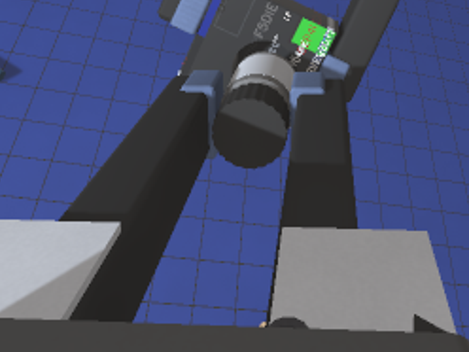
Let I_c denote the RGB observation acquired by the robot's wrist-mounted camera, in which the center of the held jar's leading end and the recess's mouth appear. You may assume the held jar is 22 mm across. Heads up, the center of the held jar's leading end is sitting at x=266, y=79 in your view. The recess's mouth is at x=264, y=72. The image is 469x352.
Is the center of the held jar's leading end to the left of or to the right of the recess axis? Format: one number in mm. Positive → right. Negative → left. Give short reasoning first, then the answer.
Leading end at x=266, y=79, recess at x=264, y=72
Gap along the axis ≈ 5.7 mm
Pushed straight in, it lands at x=268, y=74
Its miss has a component of 4.3 px right
Scale that way ≈ 2.78 px/mm
Offset = 4.3 / 2.78 = 1.5 mm
Answer: 1.5

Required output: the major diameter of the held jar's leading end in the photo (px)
51

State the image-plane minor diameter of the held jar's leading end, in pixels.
48

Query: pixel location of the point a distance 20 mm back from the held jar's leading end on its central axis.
x=259, y=102

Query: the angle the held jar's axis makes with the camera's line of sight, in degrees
22

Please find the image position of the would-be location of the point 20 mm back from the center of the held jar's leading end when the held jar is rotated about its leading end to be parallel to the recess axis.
x=259, y=102
